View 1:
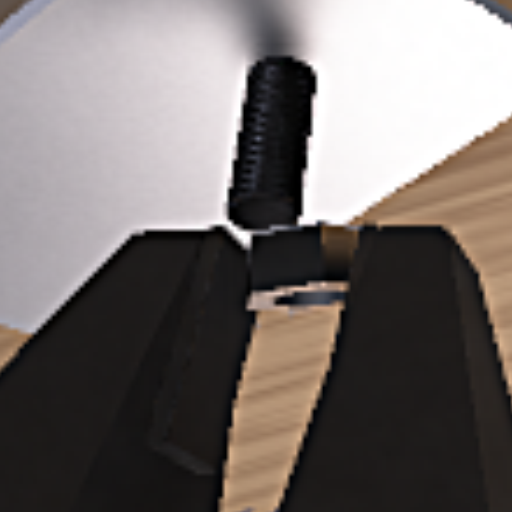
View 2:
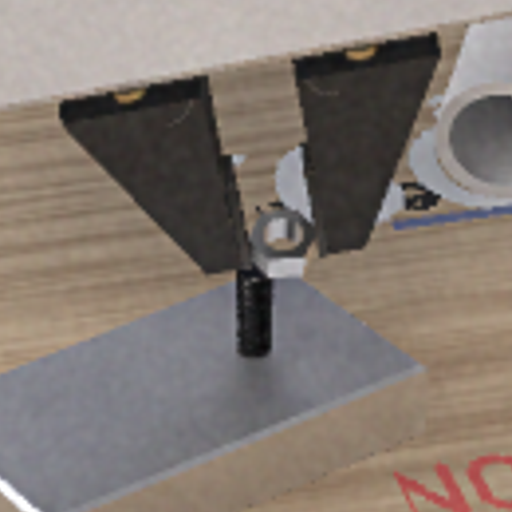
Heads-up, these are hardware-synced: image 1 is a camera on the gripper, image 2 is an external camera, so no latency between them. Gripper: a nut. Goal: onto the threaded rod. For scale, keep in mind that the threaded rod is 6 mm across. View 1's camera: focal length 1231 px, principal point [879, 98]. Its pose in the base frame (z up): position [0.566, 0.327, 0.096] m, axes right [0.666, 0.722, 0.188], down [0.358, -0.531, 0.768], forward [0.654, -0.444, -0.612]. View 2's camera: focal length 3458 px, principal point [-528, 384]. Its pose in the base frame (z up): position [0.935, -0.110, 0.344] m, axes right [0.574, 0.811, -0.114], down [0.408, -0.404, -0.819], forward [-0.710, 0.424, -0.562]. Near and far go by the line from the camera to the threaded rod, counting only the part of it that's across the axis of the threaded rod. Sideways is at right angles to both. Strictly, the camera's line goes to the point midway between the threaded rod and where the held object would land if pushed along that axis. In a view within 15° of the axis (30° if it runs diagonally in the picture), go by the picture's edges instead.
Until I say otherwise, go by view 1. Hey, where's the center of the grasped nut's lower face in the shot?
[313, 237]
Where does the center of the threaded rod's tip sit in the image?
[263, 216]
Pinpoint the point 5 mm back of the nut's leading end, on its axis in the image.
[314, 297]
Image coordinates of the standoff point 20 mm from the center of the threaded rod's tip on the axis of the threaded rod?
[231, 438]
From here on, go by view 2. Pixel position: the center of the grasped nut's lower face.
[282, 254]
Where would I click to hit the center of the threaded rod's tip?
[254, 269]
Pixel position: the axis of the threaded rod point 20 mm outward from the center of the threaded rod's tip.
[256, 162]
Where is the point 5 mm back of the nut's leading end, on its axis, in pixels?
[283, 234]
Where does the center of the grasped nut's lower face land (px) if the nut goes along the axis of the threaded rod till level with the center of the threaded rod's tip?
[282, 269]
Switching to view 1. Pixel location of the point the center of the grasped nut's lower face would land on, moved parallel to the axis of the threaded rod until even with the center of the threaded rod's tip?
[316, 209]
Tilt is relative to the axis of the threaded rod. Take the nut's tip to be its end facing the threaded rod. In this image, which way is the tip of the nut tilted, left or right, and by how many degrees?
Left, 7 degrees
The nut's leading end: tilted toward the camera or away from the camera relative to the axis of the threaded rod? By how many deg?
toward, 19°
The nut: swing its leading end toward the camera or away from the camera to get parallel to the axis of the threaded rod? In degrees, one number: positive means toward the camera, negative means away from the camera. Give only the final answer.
-19
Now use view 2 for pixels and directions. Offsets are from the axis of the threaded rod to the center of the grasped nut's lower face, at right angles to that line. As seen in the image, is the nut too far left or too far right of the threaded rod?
Too far right
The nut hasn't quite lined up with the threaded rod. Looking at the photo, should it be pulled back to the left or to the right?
It should be pulled back to the left.
